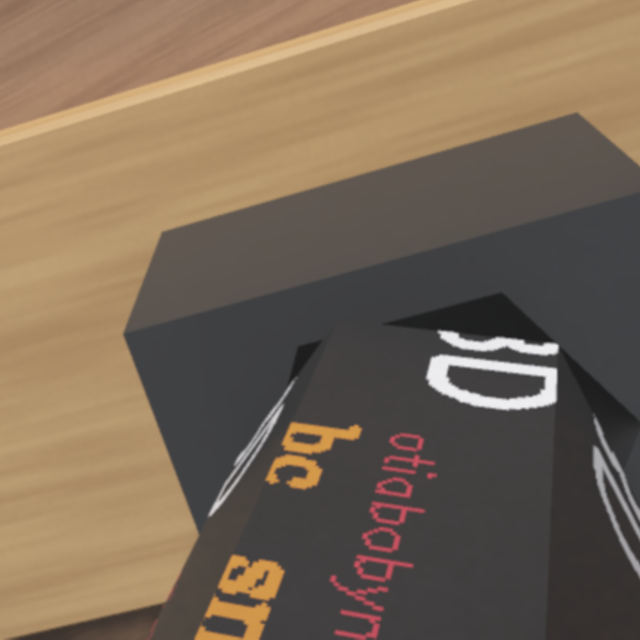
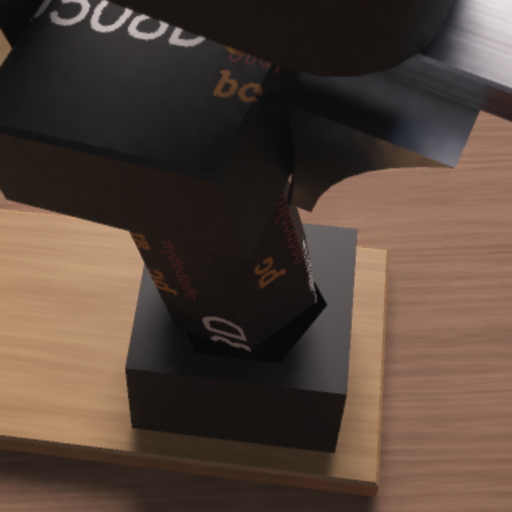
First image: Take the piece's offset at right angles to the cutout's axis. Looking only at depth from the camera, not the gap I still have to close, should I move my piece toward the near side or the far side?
Toward the far side.
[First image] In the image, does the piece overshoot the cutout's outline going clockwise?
Yes.
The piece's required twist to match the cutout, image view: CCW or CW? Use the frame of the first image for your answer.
CCW
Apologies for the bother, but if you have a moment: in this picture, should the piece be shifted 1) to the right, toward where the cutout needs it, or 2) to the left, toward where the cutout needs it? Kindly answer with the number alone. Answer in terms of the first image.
1
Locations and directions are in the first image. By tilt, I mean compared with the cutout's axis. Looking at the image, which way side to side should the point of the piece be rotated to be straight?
Left
